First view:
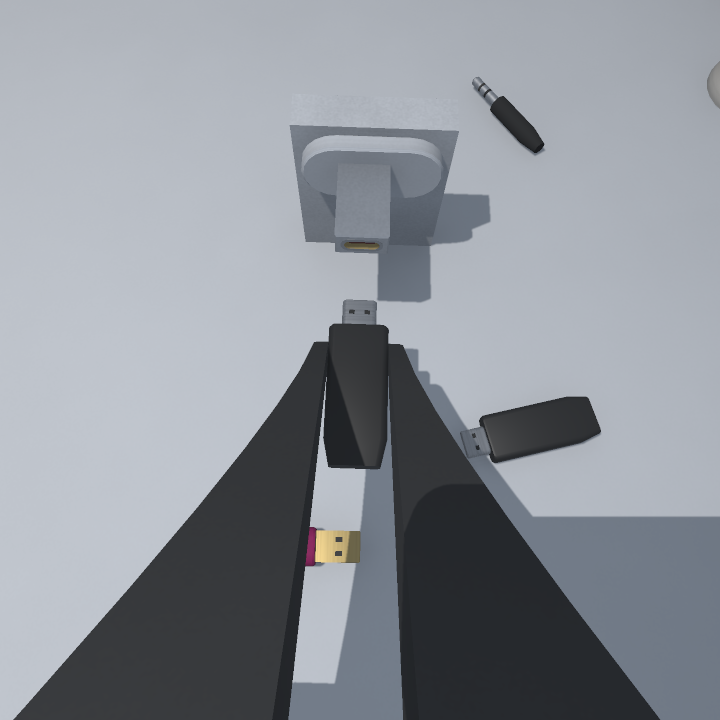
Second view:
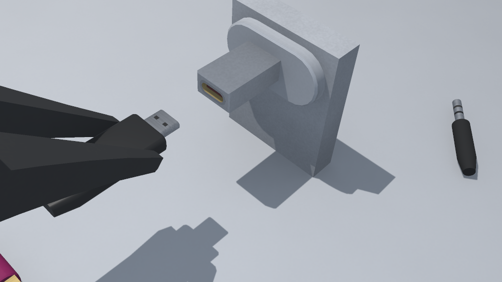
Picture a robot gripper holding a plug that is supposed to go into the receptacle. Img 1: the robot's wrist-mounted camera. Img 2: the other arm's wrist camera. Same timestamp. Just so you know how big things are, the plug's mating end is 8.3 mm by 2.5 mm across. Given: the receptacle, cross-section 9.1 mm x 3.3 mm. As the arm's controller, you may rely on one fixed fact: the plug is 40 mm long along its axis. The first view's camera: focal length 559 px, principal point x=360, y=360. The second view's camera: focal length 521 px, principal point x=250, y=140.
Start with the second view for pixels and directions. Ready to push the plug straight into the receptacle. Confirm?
Yes. It's lined up and straight, so guide it straight in.
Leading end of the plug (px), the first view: x=359, y=301
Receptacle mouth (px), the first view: x=361, y=245
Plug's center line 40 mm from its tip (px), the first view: x=354, y=466
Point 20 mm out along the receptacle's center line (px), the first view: x=359, y=316
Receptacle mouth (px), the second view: x=212, y=92
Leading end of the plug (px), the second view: x=170, y=118
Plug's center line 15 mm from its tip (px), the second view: x=126, y=145
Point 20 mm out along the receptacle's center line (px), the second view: x=159, y=125
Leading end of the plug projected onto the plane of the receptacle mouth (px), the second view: x=212, y=92
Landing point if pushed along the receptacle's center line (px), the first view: x=361, y=245
